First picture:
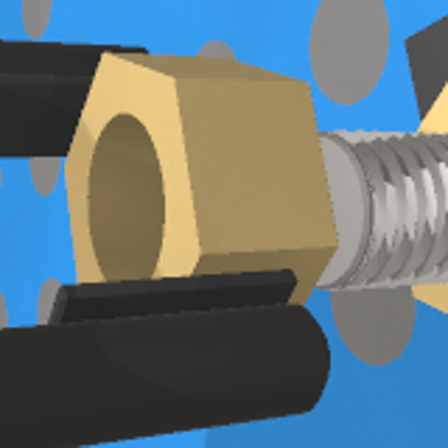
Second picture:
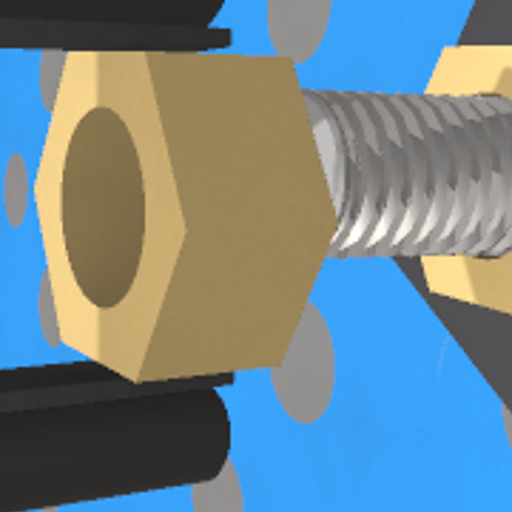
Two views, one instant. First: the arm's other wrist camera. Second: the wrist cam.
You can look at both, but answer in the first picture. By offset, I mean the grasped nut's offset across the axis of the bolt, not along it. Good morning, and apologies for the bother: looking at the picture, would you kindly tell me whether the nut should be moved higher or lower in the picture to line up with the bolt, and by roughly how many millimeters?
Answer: Lower, by 1.3 mm
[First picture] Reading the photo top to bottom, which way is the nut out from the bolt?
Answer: Toward the top
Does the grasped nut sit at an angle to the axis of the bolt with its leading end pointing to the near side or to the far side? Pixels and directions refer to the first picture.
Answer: Near side
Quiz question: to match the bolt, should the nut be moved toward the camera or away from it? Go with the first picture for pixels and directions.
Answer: Toward it
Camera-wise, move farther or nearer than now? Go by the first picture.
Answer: Nearer
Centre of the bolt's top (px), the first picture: (315, 210)
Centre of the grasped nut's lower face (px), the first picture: (251, 200)
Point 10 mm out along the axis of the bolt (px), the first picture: (246, 212)
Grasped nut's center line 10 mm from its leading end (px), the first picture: (178, 203)
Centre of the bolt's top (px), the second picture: (293, 173)
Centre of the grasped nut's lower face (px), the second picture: (241, 202)
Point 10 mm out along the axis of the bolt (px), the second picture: (215, 173)
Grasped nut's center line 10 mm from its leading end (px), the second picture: (160, 205)
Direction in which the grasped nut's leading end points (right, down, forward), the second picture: [0.87, 0.00, 0.49]
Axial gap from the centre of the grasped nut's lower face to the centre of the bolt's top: 7.2 mm
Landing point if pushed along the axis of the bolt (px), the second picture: (297, 202)
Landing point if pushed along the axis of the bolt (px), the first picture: (299, 200)
